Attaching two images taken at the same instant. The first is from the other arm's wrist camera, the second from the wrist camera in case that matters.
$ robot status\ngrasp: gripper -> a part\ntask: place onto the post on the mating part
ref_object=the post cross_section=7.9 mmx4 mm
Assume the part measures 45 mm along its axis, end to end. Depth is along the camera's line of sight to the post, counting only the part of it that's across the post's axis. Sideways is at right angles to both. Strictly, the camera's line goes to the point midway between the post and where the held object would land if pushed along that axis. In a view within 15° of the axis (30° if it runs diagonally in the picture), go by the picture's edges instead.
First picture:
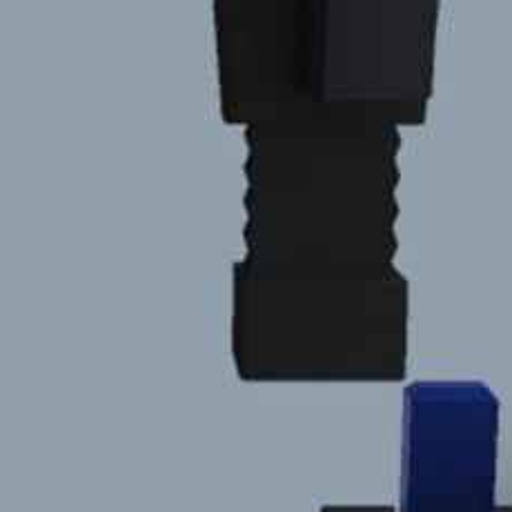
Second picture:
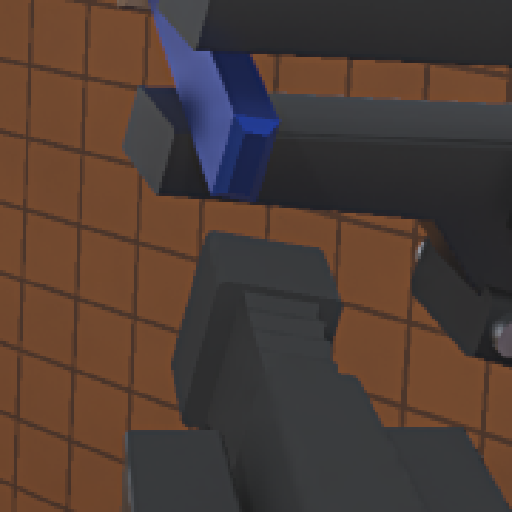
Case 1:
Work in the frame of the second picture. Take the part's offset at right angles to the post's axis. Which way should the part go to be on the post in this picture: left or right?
right
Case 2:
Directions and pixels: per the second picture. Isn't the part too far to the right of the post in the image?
No
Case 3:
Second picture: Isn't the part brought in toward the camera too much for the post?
No
